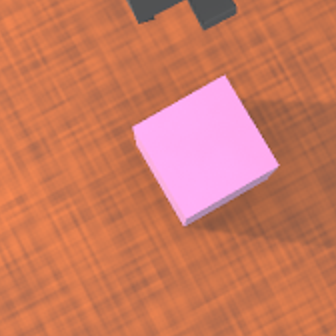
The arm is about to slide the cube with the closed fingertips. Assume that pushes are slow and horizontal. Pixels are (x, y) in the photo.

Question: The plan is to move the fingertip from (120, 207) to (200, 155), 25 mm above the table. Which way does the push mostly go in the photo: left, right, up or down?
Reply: right

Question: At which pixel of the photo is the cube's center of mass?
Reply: (203, 154)

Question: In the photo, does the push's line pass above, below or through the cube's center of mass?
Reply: Through it

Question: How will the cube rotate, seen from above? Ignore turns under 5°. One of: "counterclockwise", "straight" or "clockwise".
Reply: straight
